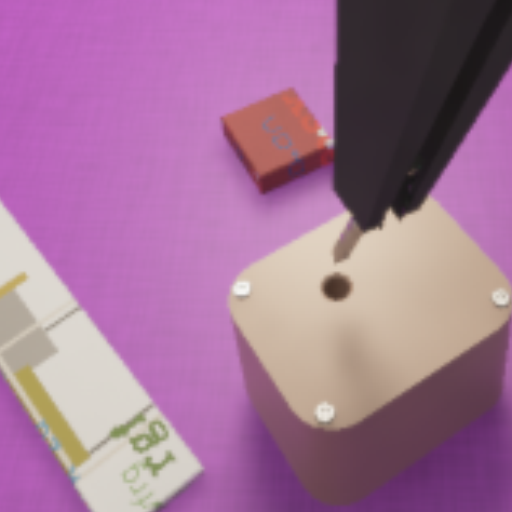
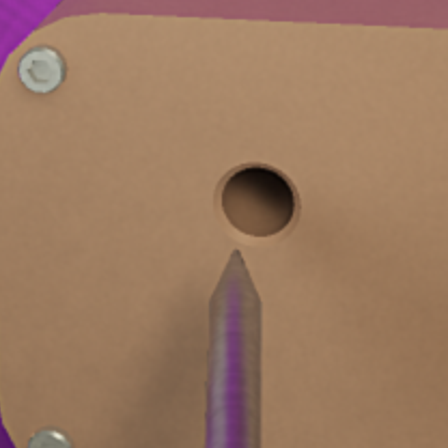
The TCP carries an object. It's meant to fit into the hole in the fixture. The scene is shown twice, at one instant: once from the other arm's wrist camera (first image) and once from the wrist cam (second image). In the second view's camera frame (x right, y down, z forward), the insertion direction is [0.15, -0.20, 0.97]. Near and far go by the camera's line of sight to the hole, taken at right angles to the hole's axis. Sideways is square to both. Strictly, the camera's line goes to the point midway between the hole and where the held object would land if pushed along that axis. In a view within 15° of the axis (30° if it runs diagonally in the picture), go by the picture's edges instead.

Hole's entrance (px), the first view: x=336, y=287
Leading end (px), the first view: x=334, y=263
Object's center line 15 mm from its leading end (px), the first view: x=350, y=236
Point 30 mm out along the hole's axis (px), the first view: x=330, y=212
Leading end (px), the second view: x=236, y=252
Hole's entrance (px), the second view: x=256, y=204
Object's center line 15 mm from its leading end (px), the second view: x=234, y=375
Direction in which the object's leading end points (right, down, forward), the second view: [-0.01, -0.48, 0.87]
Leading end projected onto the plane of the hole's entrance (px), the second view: x=255, y=207
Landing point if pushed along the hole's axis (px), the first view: x=336, y=287
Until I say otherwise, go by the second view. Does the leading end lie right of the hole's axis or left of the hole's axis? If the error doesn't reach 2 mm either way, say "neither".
neither
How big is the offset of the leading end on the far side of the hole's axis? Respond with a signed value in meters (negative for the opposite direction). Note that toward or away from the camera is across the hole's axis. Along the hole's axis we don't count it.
0.0002
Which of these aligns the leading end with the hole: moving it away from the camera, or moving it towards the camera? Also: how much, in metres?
0.0002 m towards
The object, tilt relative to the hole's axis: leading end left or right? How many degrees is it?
15° left
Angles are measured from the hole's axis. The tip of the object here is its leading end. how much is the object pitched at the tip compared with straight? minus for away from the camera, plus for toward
+13°
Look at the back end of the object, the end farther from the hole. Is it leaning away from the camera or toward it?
Away
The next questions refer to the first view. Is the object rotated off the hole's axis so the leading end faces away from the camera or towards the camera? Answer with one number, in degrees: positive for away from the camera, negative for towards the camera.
11
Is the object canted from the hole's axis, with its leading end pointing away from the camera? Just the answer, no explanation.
Yes
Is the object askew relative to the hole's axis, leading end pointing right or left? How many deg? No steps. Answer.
16° left
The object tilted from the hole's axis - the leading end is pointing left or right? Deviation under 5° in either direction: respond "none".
Left
